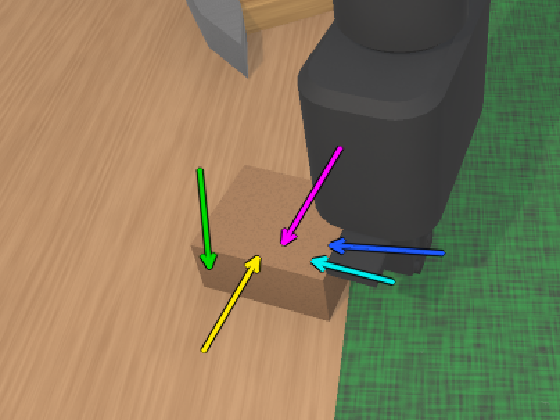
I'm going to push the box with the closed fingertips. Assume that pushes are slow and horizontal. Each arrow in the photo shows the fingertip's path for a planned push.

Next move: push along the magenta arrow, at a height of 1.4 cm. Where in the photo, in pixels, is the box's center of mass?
(285, 239)

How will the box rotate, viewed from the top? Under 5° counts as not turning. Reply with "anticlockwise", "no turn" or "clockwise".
no turn
